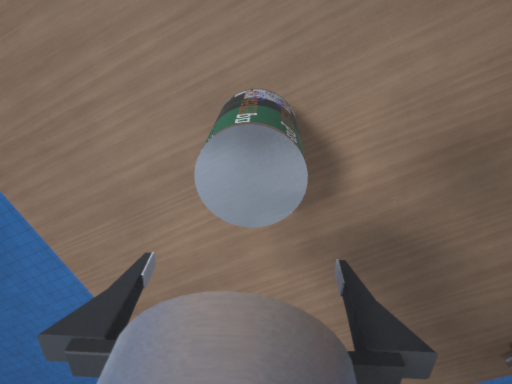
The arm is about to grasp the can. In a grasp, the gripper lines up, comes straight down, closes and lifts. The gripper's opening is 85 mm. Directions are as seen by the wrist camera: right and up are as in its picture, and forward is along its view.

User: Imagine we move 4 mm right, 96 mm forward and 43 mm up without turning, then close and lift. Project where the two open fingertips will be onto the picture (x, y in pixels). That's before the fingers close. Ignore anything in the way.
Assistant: (196, 176) and (310, 179)

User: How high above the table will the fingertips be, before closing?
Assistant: 80 mm

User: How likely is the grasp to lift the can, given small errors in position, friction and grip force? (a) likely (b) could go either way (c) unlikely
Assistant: a

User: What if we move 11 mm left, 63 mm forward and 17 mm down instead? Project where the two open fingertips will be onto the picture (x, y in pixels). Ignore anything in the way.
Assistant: (165, 265) and (296, 271)
